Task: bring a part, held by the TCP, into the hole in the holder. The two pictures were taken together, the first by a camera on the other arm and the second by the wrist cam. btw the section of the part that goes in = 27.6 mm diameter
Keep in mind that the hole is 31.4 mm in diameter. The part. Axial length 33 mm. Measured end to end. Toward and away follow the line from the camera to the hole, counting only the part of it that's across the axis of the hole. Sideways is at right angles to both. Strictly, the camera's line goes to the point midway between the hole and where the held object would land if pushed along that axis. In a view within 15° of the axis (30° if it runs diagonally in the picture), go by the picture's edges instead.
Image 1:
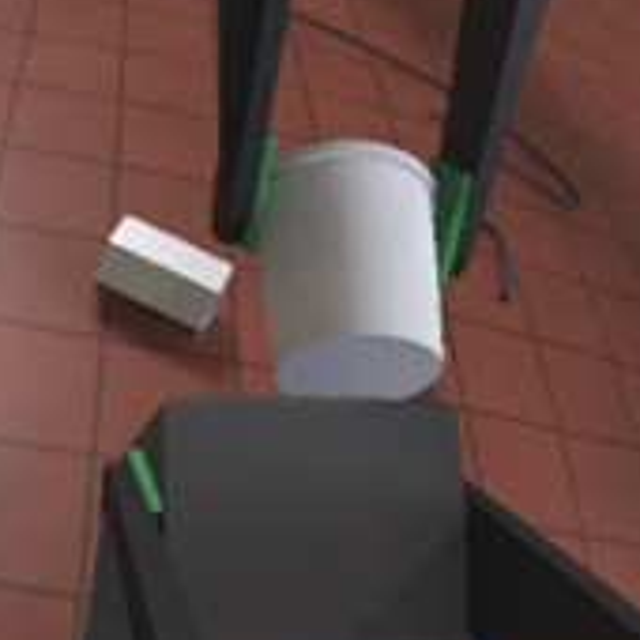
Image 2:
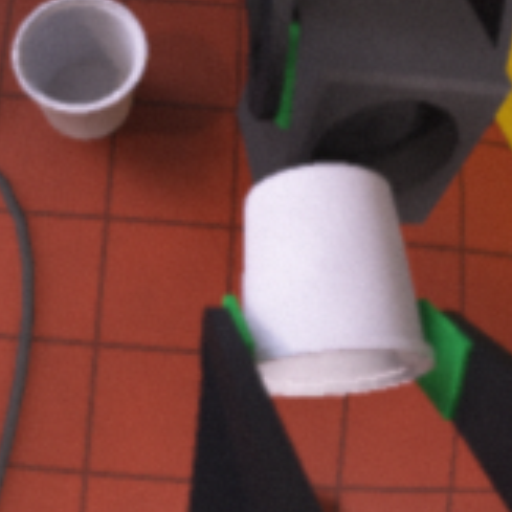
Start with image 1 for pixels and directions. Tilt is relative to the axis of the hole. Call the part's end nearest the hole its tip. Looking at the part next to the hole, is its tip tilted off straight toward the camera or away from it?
Its tip is tilted off toward the camera.

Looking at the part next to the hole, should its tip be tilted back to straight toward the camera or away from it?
Its tip should be tilted back away from the camera.

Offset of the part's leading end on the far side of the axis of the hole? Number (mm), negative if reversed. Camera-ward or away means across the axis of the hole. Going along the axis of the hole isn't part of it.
8.8

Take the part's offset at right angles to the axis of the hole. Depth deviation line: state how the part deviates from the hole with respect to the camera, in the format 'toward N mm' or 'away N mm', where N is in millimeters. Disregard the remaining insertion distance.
away 8.8 mm
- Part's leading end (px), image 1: x=359, y=373
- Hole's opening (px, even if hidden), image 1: x=277, y=424
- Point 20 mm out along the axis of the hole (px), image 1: x=270, y=298
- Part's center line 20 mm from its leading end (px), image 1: x=347, y=267
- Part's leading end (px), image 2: x=318, y=200
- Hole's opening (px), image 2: x=385, y=153
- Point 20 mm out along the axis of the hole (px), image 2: x=413, y=238
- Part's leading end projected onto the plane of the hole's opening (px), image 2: x=308, y=162
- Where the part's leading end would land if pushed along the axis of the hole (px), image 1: x=363, y=430
